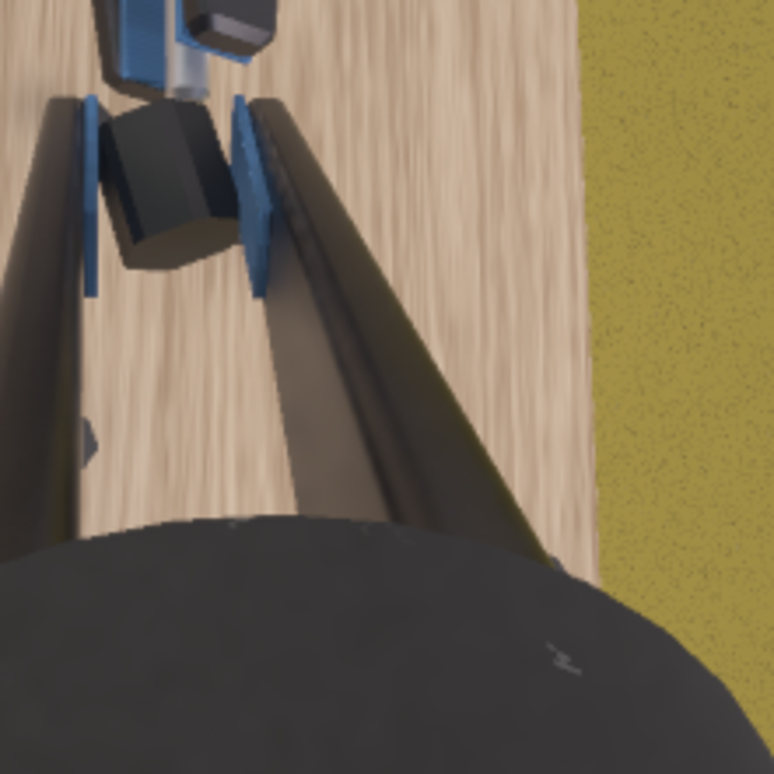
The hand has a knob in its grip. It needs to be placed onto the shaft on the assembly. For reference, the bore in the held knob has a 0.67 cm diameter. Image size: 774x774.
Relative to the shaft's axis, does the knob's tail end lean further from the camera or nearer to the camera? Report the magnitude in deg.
0°

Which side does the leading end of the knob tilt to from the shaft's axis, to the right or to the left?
Left
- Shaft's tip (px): (188, 103)
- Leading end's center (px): (148, 128)
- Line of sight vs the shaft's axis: 65°
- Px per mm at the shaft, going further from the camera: 3.0
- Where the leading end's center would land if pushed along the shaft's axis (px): (147, 102)
